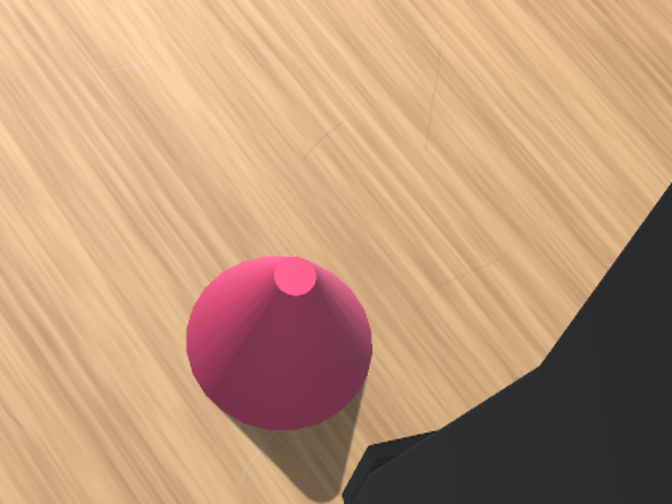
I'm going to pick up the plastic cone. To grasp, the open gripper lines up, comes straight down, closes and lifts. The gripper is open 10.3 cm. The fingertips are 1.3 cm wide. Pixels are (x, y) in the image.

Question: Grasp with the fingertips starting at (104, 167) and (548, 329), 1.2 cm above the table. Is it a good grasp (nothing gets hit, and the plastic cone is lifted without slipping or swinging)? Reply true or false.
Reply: false
